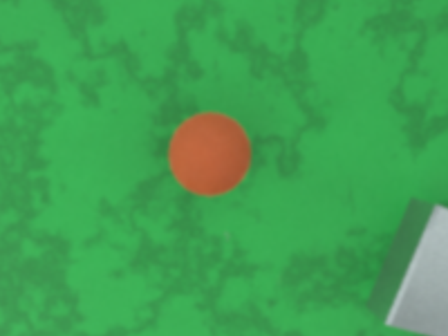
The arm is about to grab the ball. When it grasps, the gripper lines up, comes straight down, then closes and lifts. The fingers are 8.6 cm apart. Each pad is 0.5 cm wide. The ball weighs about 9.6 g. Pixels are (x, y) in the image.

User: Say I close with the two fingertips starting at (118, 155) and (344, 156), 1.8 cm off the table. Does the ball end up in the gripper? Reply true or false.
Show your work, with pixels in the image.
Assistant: Way in: clear.
The fingers overlap it by 1.3 cm from their tips.
Width at the pads: 3.0 cm
Once gripped, the pads press on it about 10° from head-on.
Weight: about 9.6 g
Center of mass: (209, 154), 0.1 cm horizontally from the middle of where it's gripped
The pads can hold that.
Answer: true
